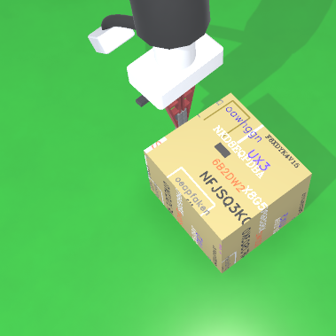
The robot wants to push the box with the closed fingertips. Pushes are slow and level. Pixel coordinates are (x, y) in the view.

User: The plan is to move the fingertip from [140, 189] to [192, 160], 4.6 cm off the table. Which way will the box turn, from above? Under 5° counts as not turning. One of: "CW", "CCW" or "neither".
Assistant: CW
